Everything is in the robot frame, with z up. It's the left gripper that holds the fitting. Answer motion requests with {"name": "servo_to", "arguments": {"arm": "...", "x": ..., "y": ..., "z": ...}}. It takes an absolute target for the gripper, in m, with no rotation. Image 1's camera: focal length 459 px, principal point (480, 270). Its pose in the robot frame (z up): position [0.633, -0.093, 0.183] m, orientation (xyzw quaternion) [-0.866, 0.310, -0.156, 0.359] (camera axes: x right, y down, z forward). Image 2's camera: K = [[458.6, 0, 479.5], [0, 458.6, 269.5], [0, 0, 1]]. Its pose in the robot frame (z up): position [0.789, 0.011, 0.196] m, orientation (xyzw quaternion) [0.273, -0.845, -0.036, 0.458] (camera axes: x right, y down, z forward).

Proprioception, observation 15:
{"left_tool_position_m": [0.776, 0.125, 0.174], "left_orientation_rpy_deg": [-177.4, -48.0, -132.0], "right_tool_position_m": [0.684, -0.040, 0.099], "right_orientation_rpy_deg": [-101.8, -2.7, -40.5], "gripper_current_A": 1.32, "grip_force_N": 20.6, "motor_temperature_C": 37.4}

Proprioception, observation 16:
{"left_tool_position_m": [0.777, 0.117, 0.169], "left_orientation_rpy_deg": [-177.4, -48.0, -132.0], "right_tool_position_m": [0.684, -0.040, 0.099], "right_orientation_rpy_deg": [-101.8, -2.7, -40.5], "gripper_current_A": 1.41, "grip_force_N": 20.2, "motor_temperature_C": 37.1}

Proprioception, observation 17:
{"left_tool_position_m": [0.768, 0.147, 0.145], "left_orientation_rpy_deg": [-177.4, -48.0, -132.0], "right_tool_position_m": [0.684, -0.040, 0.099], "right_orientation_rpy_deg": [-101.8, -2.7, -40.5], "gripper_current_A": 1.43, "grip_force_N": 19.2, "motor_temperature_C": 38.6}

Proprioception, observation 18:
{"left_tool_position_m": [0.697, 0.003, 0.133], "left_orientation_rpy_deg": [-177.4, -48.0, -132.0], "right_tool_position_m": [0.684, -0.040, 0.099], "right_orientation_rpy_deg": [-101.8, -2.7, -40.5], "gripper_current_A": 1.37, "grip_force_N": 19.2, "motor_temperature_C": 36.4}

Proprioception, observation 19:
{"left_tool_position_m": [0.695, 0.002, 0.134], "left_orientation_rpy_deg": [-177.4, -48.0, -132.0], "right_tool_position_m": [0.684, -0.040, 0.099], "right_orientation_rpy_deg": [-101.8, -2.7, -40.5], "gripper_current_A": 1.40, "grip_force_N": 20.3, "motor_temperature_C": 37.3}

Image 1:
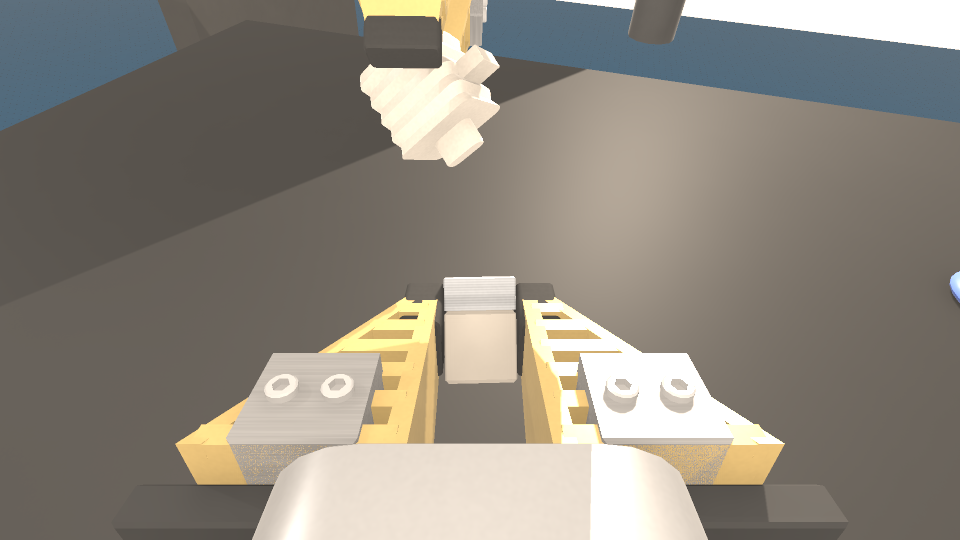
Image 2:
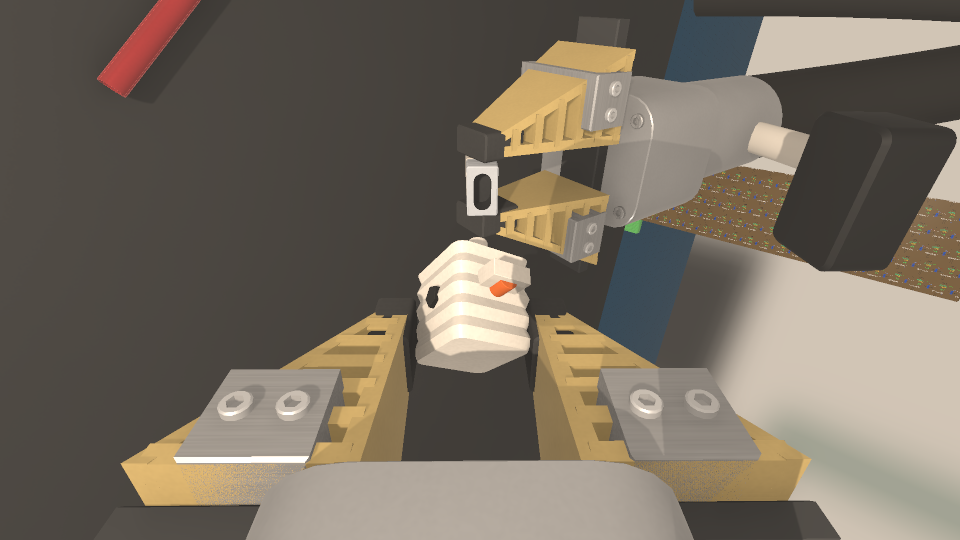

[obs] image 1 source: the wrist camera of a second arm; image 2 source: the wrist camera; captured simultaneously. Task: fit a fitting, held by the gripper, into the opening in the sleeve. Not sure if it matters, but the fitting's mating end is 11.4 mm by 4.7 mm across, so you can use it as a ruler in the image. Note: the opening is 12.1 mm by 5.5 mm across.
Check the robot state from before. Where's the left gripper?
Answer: [0.695, 0.002, 0.134]
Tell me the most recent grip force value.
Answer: 20.3 N
